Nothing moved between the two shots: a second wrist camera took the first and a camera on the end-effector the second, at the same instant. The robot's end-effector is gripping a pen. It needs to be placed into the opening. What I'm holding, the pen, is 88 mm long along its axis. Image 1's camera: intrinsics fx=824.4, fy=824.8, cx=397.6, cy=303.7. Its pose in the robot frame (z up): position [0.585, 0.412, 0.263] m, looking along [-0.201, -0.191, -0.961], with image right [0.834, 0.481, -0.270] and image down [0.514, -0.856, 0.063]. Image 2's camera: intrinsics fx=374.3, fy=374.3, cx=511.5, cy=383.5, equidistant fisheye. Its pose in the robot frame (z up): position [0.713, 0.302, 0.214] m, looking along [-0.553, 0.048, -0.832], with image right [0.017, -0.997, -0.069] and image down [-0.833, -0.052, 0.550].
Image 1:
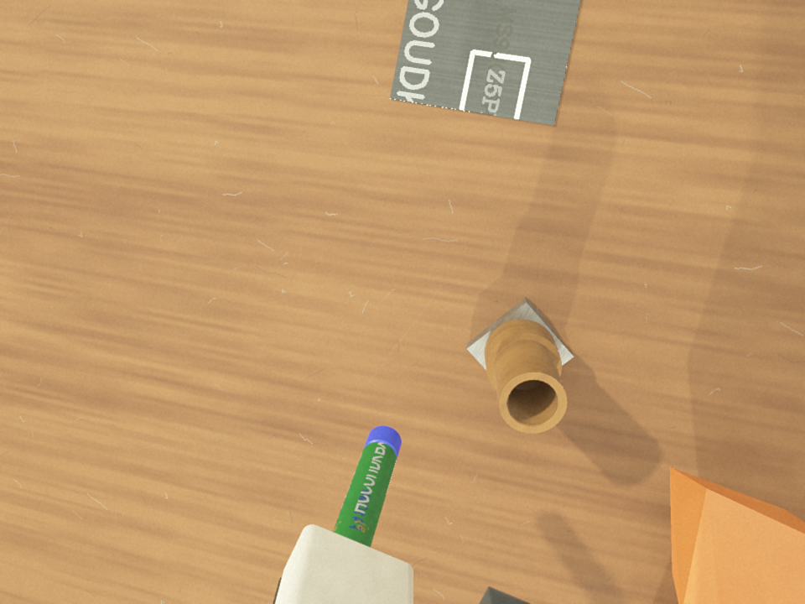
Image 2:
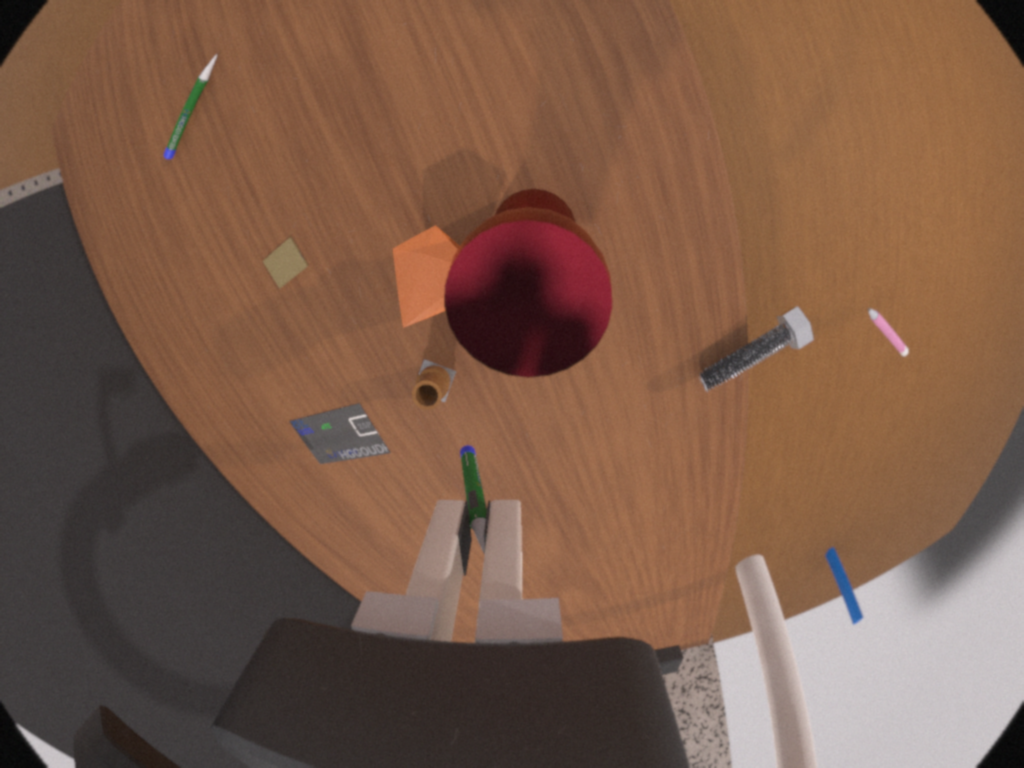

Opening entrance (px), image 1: (532, 403)
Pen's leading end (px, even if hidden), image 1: (385, 438)
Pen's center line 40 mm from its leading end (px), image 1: (353, 534)
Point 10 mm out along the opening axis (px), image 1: (537, 420)
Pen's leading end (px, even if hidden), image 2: (467, 451)
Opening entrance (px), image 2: (426, 395)
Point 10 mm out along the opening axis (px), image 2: (424, 400)
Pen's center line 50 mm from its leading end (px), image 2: (475, 500)
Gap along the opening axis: 9 mm
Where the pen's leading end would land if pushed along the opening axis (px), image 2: (468, 444)
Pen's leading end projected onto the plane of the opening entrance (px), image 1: (387, 422)
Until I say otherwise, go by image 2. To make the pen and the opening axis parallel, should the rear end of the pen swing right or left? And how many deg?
Left, 8 deg
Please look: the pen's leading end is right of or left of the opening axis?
Right
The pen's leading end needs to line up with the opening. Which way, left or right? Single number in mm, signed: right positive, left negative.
-33
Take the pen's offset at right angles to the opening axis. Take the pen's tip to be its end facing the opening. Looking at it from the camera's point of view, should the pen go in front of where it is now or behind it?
front
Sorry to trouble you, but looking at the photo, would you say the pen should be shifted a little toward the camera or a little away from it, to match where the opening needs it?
toward
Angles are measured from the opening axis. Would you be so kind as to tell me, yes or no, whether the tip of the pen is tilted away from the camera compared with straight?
No
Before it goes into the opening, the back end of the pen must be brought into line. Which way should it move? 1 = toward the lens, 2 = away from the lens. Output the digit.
1
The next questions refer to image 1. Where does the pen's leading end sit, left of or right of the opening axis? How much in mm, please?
Left, 40 mm
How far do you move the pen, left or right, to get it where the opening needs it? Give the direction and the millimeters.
40 mm right
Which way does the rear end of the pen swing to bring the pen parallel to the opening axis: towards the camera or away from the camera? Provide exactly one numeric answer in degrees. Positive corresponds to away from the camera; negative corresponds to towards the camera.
-3
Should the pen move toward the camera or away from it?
toward
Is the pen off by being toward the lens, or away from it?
Away from the lens, 4 mm.
